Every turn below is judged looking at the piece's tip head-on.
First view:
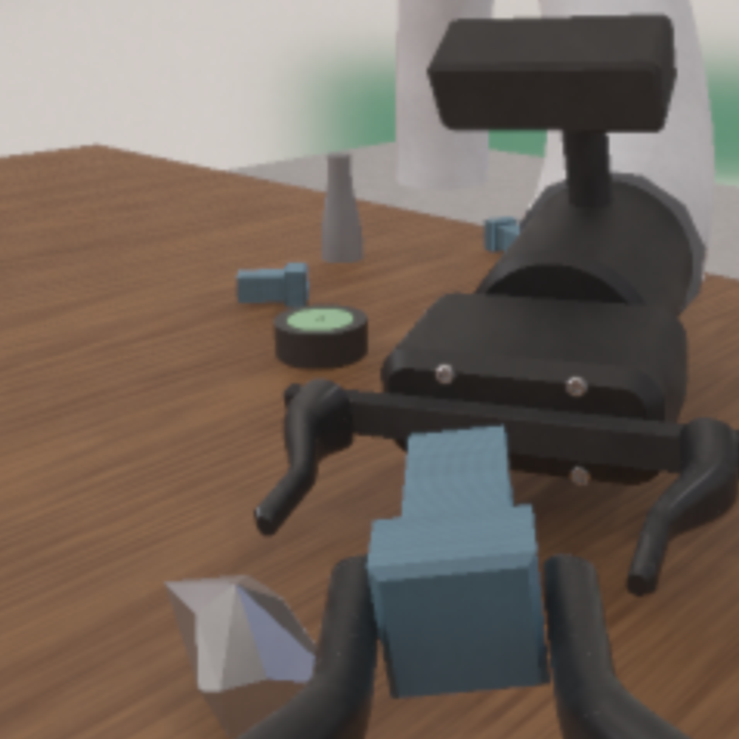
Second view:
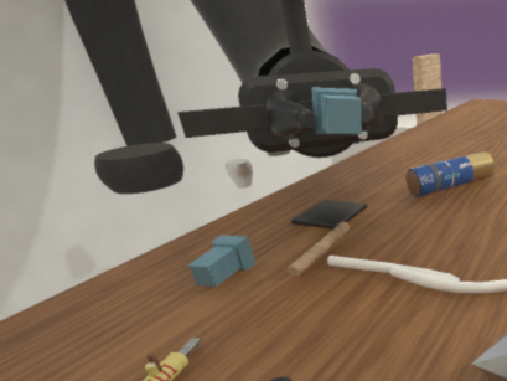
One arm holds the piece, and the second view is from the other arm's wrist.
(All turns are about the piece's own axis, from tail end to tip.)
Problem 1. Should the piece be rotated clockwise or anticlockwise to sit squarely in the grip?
Anticlockwise
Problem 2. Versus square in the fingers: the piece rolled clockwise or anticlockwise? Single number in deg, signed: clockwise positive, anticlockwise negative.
7
